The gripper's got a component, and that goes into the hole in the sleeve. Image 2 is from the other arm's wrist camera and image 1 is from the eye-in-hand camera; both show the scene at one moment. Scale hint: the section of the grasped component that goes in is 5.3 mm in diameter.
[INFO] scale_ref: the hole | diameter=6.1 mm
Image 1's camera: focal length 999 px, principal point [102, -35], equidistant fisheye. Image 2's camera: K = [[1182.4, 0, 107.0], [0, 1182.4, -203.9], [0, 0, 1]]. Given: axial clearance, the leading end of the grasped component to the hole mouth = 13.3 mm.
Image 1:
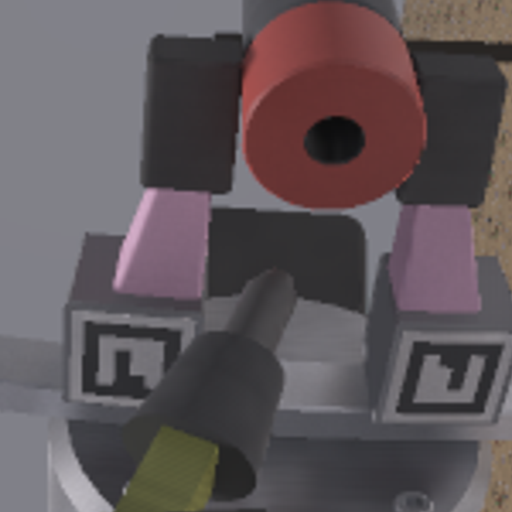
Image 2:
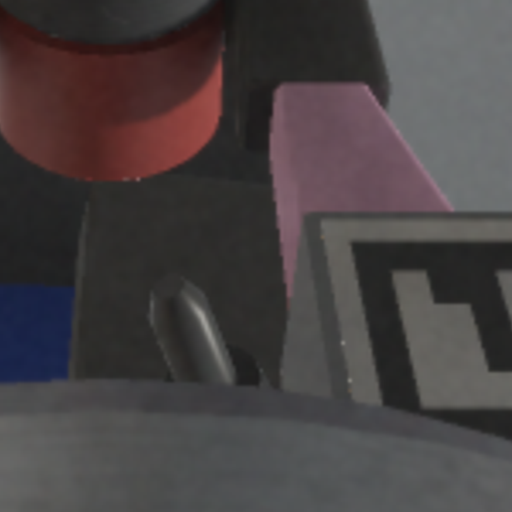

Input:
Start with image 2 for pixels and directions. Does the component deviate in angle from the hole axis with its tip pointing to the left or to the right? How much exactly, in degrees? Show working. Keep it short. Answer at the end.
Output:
Tip at [168, 286]
10 mm back along its center line: [204, 373]
If it were straight, that would be at [166, 369]
The difference has a component of 37.6 px to the right
At about 11.13 px/mm, that's 37.6 / 11.13 = 3.4 mm
Its tail end leans asin(3.4 / 10) = 20° that way, so its tip points to the left
So: left, 20°
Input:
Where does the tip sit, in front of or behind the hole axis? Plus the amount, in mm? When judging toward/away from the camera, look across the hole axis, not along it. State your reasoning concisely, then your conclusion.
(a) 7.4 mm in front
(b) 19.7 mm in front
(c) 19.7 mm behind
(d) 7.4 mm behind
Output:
Image 2: tip at [168, 286], hole at [107, 106]
Image 1: tip at [278, 278], hole at [334, 141]
Let g be the gap along the axis, d the offset away from image 2's camera, and s the offset to the right in image 2
s ≈ 5.6 mm
In image 2 it looks 15.2 mm out along the axis: 0.78 g - 0.62 d + 0.02 s = 15.2
In image 1 it looks 12.9 mm out along the axis: 0.59 g - 0.79 d - 0.16 s = 12.9
Solving: g = 13.4 mm, d = -7.4 mm
So: a
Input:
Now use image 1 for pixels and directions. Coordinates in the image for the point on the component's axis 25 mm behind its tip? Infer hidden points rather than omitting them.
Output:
[176, 480]
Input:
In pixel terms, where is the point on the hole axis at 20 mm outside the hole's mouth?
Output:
[349, 272]
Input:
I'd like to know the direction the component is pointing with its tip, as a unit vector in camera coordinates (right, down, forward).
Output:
[0.45, -0.47, 0.76]
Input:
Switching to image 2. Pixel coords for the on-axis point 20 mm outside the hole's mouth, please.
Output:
[107, 275]
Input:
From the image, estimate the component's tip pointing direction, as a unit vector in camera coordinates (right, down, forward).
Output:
[-0.33, -0.90, -0.29]
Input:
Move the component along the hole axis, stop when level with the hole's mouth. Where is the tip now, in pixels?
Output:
[171, 166]
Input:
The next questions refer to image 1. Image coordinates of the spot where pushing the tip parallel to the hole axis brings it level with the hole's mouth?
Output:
[276, 194]
